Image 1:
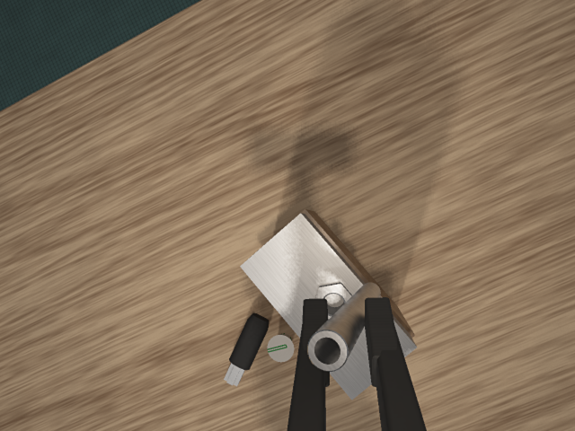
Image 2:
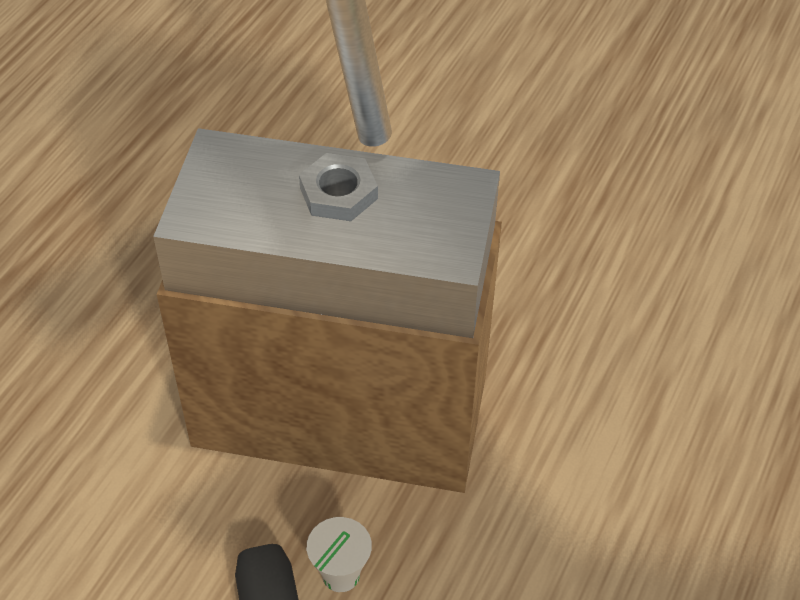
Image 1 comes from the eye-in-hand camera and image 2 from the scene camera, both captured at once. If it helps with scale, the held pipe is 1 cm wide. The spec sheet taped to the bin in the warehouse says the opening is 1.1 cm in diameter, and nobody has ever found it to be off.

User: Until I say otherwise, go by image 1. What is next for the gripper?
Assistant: Swing the held pipe's tail end 8.3 degrees right and 2.5 degrees toward the bottom of the picture, pivoting on its tip. Move the held pipe 18 mm left and 7 mm toward the bottom of the picture. Then slide it straight in.

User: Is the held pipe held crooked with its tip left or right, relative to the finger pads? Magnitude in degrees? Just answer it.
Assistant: 10.1 degrees right
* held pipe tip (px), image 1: (370,292)
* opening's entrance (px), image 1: (333,304)
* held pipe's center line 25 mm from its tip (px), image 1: (365,299)
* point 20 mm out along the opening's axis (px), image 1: (332,313)
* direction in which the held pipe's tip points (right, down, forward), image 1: [0.27, 0.05, 0.96]
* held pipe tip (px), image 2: (374,133)
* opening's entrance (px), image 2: (338,180)
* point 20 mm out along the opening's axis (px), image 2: (336,128)
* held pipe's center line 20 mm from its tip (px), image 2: (364,84)
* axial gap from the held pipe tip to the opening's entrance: 2 mm
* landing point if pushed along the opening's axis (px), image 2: (374,138)
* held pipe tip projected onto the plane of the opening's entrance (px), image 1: (370,291)

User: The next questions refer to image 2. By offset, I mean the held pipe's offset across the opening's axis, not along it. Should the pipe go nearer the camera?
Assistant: Yes

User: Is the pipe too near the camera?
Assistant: No
